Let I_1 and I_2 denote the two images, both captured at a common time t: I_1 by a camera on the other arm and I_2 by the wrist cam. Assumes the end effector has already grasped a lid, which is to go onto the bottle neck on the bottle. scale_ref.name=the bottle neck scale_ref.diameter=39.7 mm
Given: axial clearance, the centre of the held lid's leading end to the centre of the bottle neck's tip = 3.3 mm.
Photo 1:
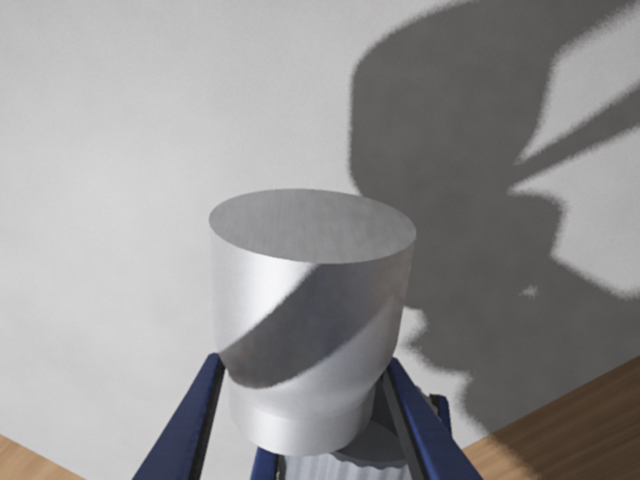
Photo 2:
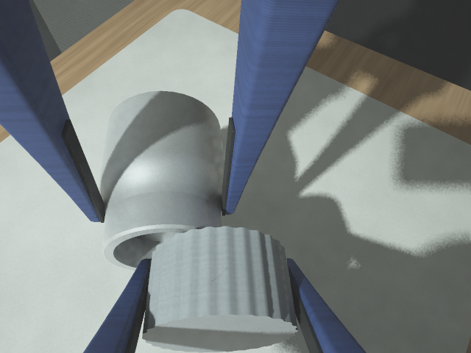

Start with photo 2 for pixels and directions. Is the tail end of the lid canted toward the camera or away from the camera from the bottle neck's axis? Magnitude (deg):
Toward, 4.2°

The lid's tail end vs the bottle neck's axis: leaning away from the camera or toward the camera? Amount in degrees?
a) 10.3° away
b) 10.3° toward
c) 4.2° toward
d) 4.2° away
c

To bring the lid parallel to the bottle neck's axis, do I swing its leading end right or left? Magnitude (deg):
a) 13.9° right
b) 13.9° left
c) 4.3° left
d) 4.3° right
c
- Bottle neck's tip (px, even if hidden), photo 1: (300, 397)
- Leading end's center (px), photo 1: (362, 405)
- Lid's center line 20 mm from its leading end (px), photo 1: (351, 459)
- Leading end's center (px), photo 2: (219, 259)
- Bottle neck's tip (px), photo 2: (165, 253)
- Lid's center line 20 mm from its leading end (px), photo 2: (220, 322)
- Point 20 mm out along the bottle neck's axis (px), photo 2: (164, 317)
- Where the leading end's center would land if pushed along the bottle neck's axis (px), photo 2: (218, 250)
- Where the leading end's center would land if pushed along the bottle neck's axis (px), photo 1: (364, 396)

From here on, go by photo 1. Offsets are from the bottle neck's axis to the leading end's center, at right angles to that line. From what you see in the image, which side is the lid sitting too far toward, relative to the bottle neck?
The right

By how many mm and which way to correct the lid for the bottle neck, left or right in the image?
18 mm left
